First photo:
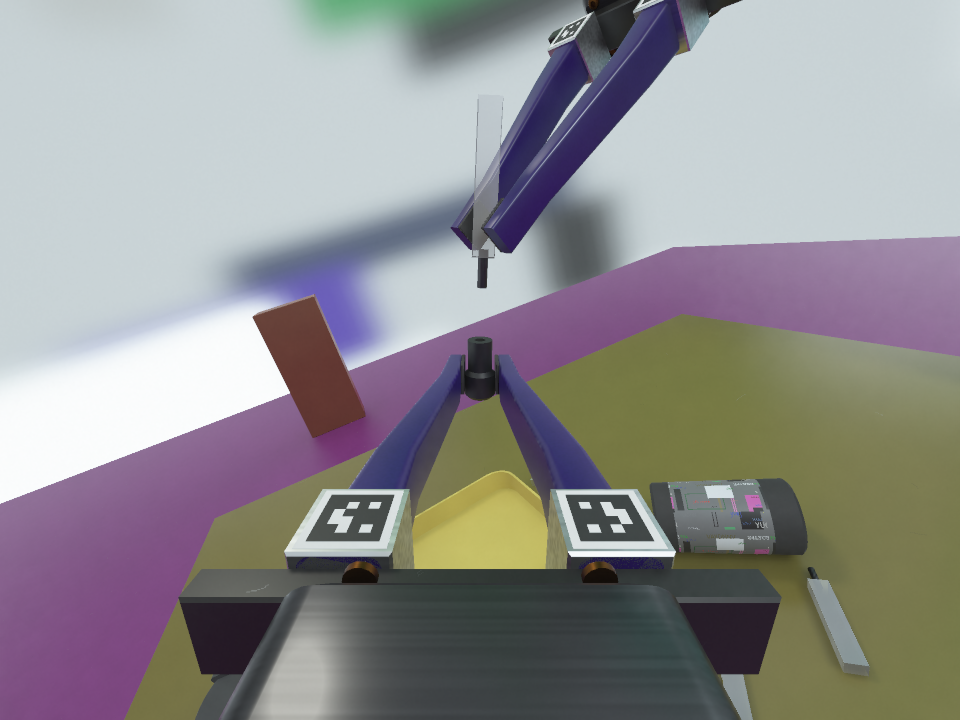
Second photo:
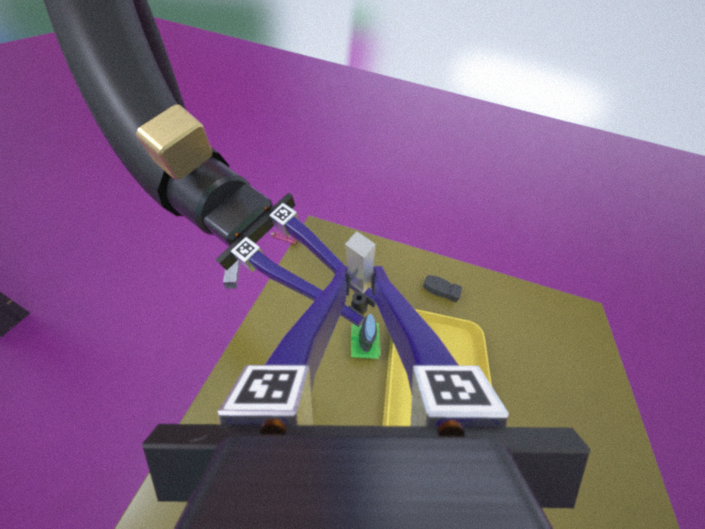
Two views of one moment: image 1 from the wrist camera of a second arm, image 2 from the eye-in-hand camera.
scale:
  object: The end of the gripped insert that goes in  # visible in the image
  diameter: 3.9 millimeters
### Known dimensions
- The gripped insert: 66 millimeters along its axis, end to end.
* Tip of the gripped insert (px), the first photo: [481, 287]
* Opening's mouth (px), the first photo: [479, 339]
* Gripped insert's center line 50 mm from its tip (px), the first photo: [488, 149]
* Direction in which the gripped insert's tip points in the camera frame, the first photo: [-0.05, 0.95, 0.30]
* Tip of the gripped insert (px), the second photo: [360, 289]
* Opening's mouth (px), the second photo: [359, 297]
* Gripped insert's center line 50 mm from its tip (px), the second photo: [360, 258]
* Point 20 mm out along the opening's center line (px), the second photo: [359, 287]
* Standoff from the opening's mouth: 21.2 mm
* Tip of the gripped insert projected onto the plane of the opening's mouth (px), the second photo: [360, 299]
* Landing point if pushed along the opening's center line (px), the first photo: [481, 338]
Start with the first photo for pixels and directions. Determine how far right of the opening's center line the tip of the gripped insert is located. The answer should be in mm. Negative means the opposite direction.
0.7
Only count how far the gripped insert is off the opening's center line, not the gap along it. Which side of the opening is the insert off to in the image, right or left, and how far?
Right, 0.7 mm
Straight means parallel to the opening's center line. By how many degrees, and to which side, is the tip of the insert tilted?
2.6° to the left
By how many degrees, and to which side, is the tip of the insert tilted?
2.6° to the left
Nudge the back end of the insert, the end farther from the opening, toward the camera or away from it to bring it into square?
Toward the camera
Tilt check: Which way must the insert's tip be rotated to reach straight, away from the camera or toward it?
The tip must be rotated 2.0° away from the camera.
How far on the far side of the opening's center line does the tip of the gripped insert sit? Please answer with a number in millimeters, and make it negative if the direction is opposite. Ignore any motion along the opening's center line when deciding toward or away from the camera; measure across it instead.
1.9
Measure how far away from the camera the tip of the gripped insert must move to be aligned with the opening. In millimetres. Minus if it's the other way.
-1.9
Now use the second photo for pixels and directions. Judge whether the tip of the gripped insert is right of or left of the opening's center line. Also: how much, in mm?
Right, 1.0 mm
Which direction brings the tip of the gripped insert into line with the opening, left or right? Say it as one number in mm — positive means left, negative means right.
1.0
